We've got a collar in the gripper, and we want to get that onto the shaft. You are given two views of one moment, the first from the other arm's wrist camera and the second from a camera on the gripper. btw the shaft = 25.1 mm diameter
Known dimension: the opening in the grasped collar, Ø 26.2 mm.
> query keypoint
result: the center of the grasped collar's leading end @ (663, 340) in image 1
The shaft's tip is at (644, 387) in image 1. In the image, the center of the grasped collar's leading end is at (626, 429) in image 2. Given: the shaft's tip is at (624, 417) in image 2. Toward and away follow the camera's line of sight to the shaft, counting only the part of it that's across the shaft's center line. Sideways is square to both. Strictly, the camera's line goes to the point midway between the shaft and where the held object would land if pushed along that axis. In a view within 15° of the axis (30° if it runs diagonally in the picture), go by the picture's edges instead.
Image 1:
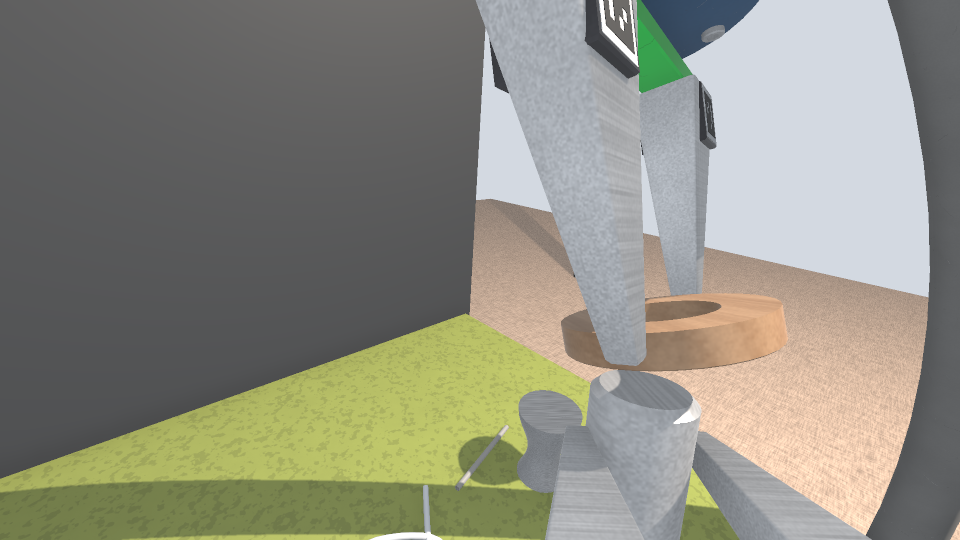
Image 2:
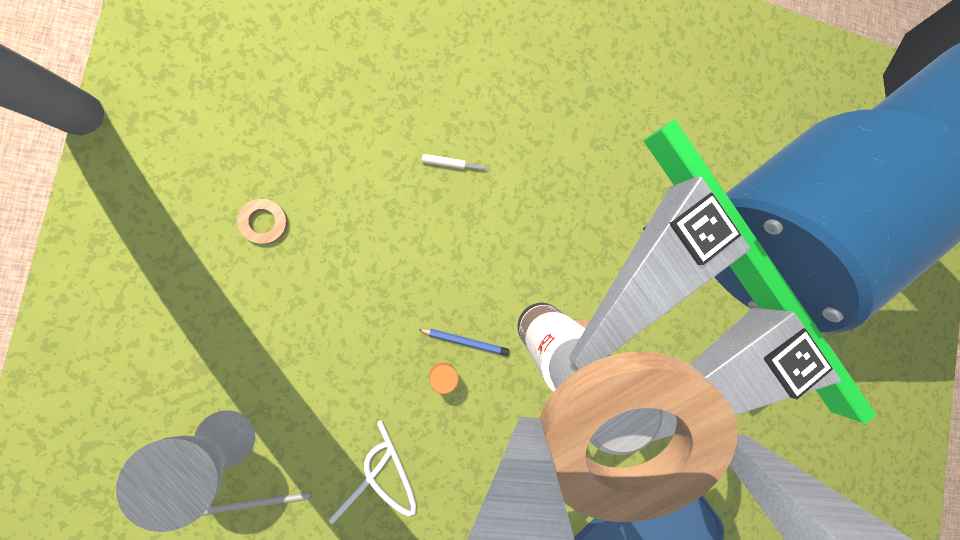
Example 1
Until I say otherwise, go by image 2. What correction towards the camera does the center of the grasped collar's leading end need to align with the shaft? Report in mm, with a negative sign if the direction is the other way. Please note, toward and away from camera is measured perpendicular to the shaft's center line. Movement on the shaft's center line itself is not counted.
-4.4

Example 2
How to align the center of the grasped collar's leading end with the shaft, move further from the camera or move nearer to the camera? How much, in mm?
4.4 mm further

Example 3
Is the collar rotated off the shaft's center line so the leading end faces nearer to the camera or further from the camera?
nearer

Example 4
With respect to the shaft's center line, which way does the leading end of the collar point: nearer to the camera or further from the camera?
nearer

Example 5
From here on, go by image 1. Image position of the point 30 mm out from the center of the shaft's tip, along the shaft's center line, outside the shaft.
(660, 267)

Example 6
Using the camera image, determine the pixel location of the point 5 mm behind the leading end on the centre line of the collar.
(660, 321)

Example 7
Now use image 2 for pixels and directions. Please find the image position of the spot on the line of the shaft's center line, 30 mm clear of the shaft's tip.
(680, 480)

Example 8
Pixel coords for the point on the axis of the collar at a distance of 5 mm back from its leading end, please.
(634, 443)

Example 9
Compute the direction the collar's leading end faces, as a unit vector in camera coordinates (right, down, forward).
[-0.01, -0.33, 0.94]

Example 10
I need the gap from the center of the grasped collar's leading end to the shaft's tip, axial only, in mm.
11.6

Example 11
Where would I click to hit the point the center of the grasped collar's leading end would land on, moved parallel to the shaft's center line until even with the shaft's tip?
(610, 410)

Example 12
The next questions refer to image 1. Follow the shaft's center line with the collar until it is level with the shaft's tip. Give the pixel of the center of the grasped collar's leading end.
(656, 384)
